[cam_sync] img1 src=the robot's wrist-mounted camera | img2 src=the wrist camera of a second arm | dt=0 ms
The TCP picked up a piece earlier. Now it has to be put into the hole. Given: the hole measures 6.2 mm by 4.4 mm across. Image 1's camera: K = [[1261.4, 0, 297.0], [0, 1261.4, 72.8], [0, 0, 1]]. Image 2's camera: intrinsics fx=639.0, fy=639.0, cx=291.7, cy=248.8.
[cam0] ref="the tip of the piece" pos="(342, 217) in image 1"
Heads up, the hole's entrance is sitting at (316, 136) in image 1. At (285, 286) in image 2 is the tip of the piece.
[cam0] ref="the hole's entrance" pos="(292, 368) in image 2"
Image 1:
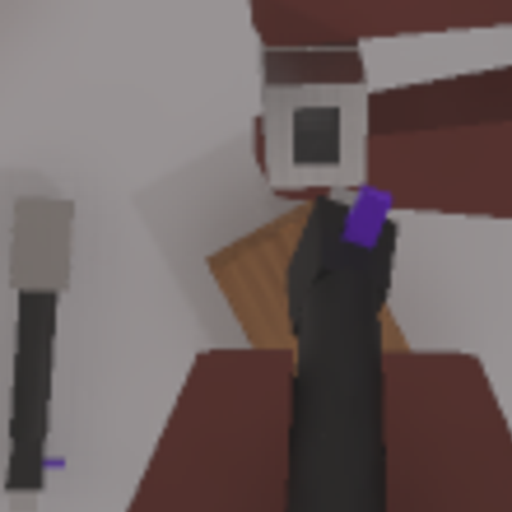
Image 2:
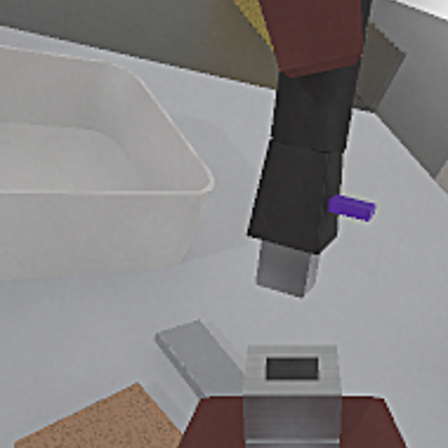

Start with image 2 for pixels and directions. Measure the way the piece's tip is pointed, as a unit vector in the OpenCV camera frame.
[-0.14, 0.92, 0.36]

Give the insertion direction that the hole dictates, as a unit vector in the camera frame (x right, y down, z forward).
[0.00, 0.89, 0.46]

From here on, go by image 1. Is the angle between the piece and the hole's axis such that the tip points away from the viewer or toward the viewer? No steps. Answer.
Away

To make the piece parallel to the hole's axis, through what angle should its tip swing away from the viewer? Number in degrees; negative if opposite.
-9.1

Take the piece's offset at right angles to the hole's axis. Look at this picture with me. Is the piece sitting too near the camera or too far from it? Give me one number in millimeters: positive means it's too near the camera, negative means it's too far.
-0.9 mm

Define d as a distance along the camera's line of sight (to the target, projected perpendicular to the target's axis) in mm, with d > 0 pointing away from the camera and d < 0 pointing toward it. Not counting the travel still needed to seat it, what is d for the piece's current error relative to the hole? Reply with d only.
0.9

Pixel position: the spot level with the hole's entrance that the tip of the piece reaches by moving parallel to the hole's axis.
(329, 143)

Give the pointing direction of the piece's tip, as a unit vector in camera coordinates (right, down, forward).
[0.04, -0.34, 0.94]

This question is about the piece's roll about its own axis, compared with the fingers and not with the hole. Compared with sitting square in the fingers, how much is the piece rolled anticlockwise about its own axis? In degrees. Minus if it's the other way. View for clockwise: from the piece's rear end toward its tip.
-20.6

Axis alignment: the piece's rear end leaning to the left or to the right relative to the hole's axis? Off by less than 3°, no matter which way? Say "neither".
Left

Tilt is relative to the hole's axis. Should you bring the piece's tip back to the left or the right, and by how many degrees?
The left, 4.9°

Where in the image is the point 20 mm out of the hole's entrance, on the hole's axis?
(336, 268)

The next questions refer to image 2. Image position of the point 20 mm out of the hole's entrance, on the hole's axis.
(292, 212)

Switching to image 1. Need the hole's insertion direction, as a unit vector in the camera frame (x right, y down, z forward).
[-0.06, -0.47, 0.88]

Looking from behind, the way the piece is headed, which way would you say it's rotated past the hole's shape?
Clockwise.

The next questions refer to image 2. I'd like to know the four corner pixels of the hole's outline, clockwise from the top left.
(266, 356), (318, 356), (319, 380), (264, 380)

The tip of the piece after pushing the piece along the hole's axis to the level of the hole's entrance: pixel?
(285, 374)

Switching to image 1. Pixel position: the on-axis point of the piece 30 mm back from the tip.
(336, 434)

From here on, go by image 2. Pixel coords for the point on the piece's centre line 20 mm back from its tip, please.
(314, 97)

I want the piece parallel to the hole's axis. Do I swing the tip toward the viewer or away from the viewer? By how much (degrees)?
Away, 6.0°

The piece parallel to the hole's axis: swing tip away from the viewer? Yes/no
Yes
